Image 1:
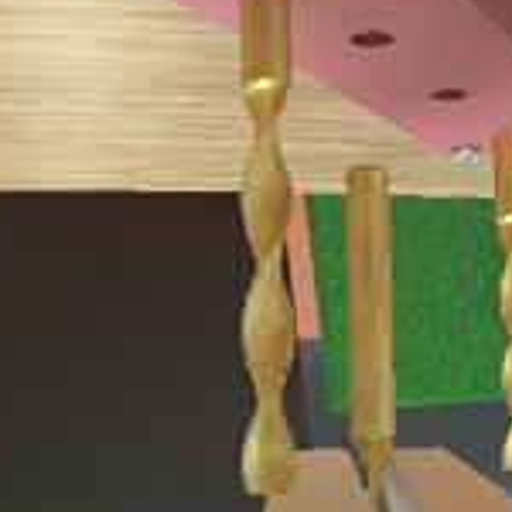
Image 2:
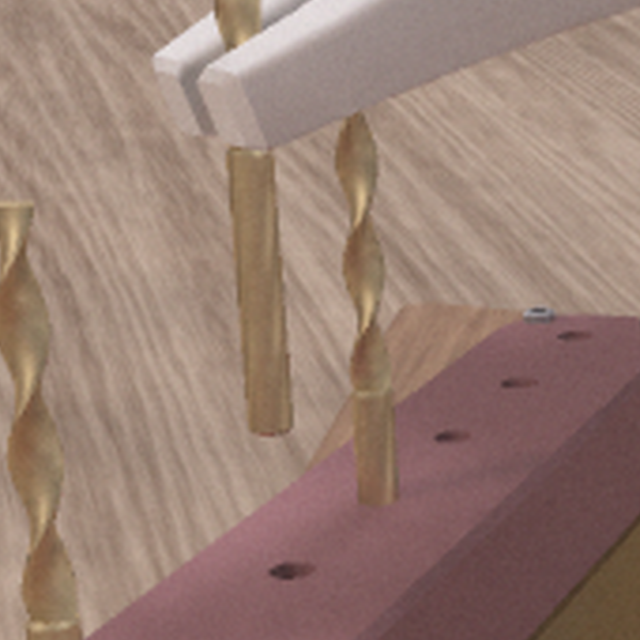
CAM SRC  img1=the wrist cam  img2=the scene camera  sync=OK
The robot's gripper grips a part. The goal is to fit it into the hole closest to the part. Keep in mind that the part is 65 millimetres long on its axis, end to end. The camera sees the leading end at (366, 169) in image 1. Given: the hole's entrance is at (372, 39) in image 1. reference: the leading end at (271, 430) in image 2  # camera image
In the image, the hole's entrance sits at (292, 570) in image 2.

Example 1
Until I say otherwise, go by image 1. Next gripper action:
Shift the part 1 mm right. Then guide it straight in.

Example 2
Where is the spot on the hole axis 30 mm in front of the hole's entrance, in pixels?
(381, 305)

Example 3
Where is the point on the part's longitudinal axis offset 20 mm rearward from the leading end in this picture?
(370, 353)

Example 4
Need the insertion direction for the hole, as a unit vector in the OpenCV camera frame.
[0.00, -0.99, 0.13]

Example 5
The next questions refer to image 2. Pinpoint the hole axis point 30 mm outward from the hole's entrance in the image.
(270, 289)

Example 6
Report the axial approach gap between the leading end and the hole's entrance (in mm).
15

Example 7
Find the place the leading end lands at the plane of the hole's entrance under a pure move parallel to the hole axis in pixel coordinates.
(282, 568)

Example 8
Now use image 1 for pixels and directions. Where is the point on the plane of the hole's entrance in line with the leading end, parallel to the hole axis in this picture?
(361, 40)

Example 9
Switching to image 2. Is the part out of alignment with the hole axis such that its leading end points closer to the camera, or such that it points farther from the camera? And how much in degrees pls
0 degrees
